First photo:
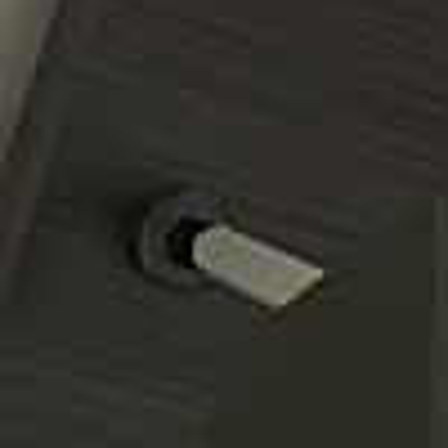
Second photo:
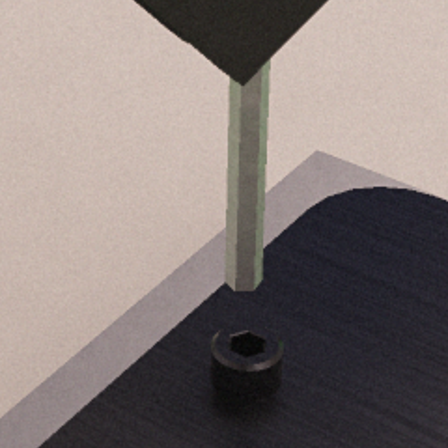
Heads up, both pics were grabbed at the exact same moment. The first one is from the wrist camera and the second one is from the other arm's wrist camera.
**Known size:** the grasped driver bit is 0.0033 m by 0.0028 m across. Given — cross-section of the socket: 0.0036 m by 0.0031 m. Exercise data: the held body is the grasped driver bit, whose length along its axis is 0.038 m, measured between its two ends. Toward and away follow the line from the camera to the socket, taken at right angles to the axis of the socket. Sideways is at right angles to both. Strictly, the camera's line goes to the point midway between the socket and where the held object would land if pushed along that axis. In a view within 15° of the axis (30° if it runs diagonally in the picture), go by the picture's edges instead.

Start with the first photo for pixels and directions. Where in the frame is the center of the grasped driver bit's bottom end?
(214, 250)
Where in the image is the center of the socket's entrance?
(190, 244)
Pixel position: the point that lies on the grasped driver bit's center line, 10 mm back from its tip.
(273, 278)
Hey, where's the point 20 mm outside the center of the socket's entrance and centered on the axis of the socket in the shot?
(309, 298)
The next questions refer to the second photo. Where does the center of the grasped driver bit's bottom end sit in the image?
(243, 282)
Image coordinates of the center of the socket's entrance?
(247, 343)
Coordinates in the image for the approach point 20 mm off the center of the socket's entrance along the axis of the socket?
(254, 161)
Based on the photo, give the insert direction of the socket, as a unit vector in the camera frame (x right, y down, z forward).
[0.05, 0.81, 0.59]
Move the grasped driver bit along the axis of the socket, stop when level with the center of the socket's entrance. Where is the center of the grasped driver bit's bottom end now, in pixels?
(241, 337)
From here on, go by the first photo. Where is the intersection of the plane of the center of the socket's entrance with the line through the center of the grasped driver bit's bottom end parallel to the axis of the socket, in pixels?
(179, 234)
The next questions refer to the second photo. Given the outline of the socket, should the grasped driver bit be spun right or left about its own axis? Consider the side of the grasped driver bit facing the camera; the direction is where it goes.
Right
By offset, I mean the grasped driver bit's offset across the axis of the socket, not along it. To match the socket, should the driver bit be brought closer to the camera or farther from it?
Closer
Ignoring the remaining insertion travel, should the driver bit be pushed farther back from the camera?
No.
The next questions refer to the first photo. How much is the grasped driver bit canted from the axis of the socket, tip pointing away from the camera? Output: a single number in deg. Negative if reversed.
0
